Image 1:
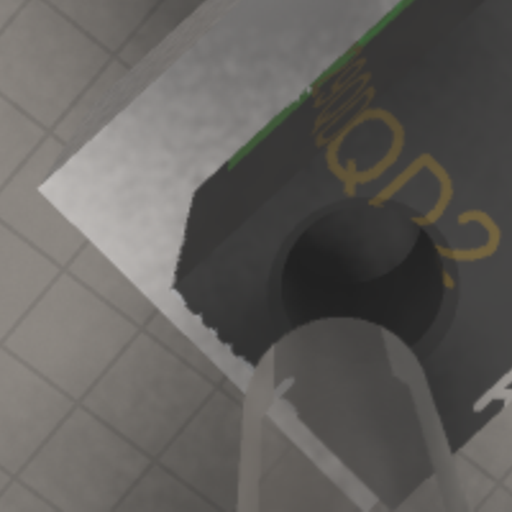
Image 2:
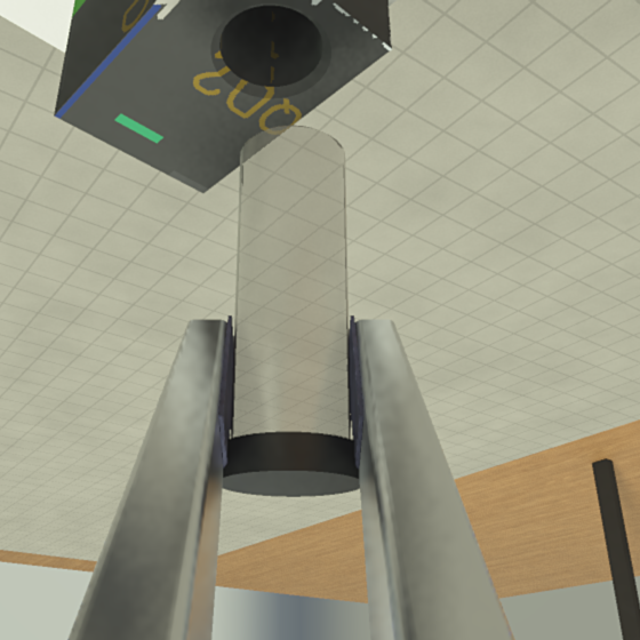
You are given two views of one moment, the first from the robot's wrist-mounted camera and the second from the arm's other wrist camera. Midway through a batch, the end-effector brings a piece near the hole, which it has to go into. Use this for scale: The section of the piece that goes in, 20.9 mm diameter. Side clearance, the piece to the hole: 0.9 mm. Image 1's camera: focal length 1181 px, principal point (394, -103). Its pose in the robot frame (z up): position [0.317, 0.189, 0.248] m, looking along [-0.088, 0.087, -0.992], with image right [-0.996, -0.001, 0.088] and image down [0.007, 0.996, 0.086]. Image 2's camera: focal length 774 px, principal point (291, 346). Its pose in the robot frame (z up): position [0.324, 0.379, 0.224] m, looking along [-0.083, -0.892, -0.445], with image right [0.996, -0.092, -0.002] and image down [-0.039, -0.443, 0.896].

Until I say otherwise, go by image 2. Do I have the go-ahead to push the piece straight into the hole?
Not yet. Swing the piece's tail end 6° towards the camera, pivoting on its leading end. Shift the piece 4.7 mm left and 1.5 mm away from the camera. Then slide it straight in.
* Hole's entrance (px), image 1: (364, 290)
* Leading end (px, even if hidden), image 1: (337, 408)
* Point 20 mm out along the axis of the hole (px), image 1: (374, 360)
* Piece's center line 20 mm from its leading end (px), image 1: (348, 493)
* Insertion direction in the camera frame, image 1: [-0.09, -0.09, 0.99]
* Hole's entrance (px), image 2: (271, 54)
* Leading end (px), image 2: (292, 154)
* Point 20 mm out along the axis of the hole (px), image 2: (269, 125)
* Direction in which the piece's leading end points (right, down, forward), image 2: [0.01, -0.94, 0.34]
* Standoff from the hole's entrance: 28.9 mm
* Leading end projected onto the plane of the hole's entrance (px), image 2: (292, 49)
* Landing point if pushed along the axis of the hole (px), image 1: (328, 299)
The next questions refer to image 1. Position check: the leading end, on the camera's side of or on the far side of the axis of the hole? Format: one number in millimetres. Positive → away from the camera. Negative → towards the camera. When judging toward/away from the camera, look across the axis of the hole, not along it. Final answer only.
0.5
